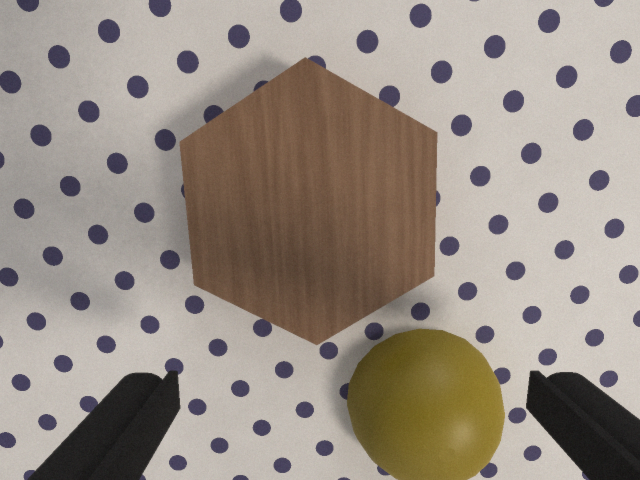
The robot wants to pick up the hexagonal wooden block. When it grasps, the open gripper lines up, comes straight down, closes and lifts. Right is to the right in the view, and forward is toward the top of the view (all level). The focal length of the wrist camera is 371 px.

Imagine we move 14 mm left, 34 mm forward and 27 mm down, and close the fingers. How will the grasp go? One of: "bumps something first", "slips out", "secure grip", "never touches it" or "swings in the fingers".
secure grip

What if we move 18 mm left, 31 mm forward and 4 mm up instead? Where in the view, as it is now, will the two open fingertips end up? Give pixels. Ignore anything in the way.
[88, 282] and [475, 282]

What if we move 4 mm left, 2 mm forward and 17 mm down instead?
[186, 351] and [483, 351]

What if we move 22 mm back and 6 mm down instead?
[192, 444] and [507, 443]
